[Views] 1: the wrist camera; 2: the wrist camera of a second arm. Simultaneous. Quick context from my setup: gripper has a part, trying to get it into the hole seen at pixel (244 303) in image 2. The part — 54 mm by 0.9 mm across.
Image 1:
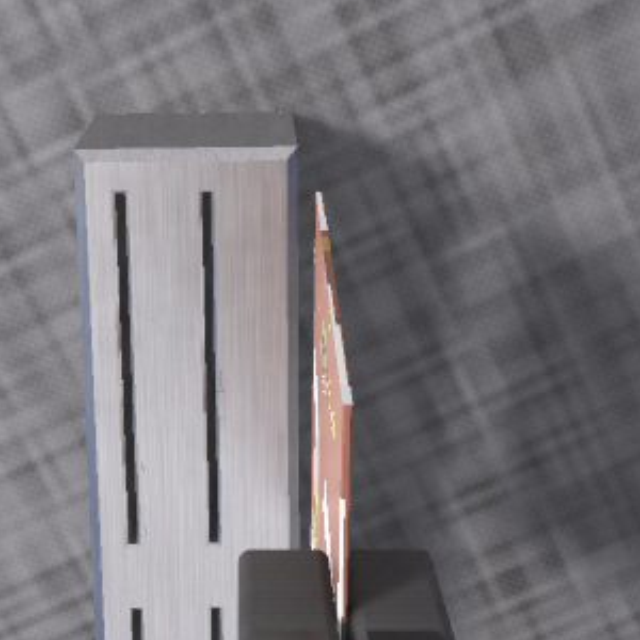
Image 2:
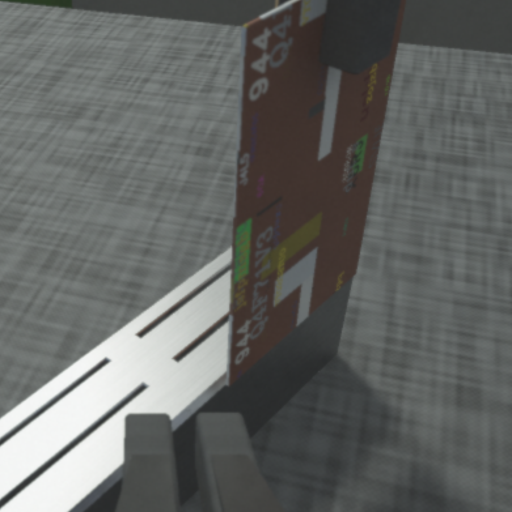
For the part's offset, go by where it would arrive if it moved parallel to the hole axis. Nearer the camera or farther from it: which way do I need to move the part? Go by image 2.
Farther from it.

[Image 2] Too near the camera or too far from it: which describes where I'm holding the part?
Too near the camera.

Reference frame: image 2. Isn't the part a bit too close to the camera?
Yes

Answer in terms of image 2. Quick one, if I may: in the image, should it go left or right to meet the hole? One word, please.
left

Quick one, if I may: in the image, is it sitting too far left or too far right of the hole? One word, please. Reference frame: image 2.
right

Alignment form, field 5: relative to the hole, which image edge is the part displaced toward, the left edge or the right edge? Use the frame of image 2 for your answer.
Right edge
